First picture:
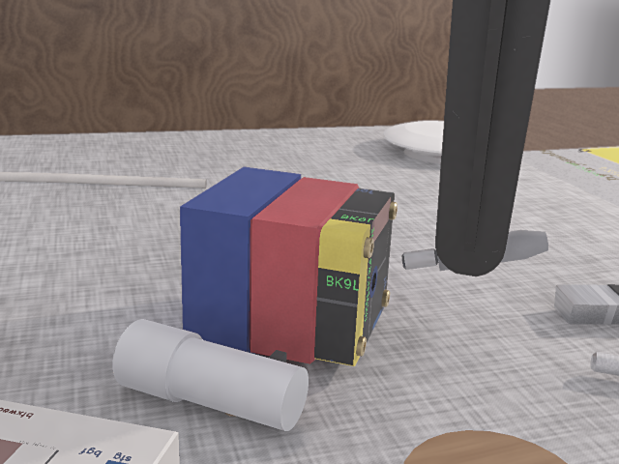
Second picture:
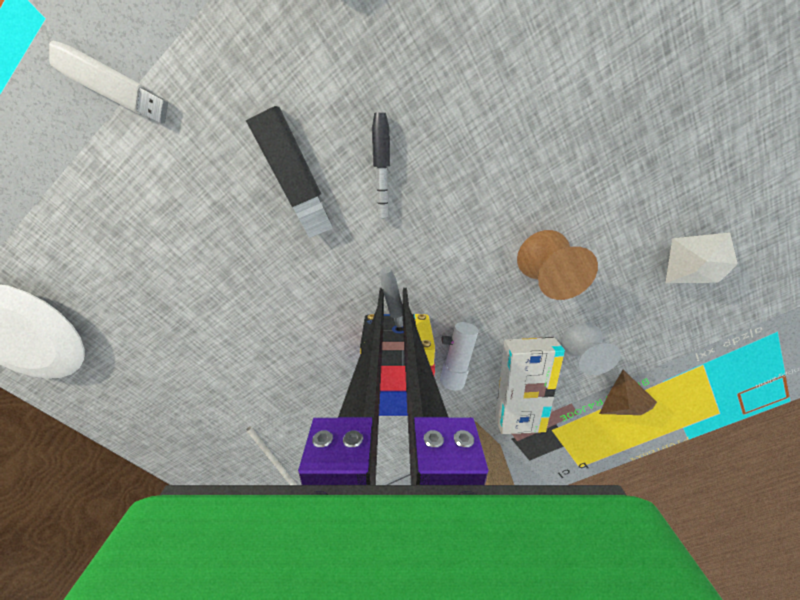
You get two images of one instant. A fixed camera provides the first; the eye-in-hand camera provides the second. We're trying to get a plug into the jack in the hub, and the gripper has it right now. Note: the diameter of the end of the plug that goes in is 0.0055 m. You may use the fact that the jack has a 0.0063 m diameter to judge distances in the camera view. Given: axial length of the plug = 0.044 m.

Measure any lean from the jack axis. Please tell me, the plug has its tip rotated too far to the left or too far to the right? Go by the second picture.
Too far to the right.
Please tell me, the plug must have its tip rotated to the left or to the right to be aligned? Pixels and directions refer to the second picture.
To the left.
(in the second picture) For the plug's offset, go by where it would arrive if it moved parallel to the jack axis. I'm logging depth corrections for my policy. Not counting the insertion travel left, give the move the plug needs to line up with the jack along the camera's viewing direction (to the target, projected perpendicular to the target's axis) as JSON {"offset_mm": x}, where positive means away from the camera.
{"offset_mm": 9}
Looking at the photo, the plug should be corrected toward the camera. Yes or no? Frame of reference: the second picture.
No
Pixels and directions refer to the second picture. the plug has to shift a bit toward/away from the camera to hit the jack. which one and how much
away, 9 mm
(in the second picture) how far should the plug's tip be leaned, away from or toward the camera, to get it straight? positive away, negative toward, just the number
-14°
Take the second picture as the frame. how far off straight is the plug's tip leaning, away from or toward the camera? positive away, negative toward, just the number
+14°
